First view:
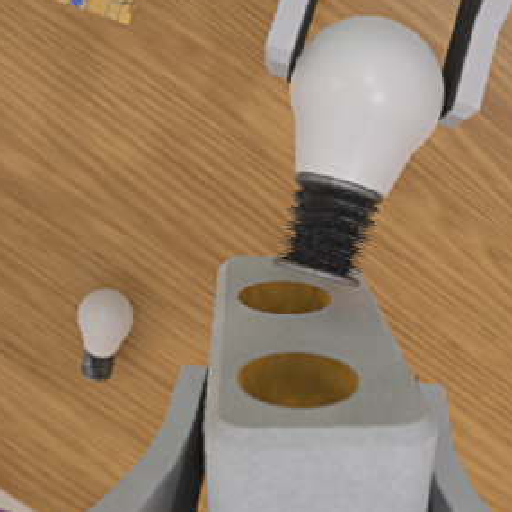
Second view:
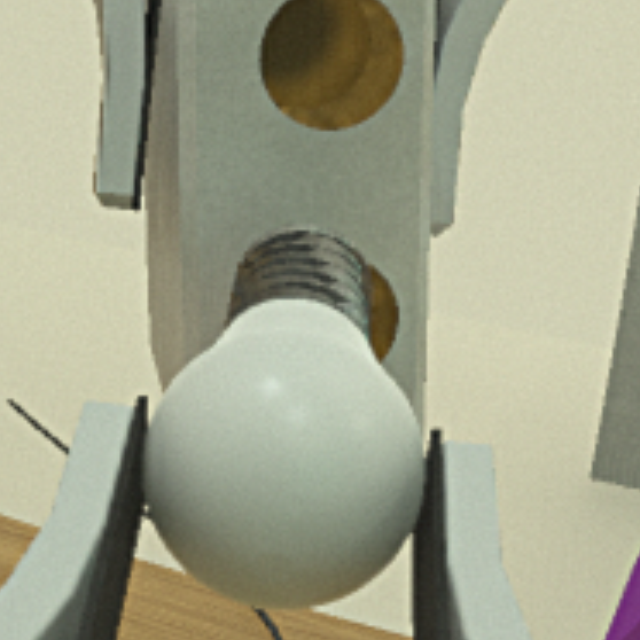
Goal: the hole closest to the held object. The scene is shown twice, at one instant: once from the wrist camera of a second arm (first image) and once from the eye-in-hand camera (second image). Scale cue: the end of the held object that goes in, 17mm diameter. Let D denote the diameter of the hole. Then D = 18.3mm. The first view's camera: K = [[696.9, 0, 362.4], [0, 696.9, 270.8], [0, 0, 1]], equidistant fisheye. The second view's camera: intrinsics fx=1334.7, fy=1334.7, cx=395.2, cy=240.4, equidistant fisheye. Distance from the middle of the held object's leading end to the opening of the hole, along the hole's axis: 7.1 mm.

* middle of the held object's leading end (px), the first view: (315, 276)
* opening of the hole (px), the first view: (284, 296)
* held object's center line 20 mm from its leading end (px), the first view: (345, 169)
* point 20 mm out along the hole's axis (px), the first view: (288, 195)
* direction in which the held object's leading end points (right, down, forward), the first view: [-0.26, 0.96, -0.01]
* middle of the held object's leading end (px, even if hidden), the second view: (304, 280)
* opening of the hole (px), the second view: (330, 322)
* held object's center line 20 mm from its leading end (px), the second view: (293, 379)
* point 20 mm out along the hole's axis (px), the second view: (368, 376)
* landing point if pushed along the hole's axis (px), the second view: (293, 264)
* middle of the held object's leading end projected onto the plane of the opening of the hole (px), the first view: (313, 312)

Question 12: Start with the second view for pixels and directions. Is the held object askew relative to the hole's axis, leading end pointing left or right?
right

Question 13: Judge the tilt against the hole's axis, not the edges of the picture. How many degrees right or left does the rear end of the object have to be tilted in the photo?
15° right.

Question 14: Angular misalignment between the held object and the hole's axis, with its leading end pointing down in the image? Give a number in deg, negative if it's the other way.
-16

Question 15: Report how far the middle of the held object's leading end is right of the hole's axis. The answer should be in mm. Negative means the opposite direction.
-4.7

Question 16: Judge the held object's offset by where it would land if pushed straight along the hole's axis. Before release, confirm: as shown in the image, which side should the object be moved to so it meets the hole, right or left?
Right

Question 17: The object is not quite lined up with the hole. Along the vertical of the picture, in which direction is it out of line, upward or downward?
Upward

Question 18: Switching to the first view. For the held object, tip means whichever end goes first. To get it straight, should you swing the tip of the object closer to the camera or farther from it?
farther
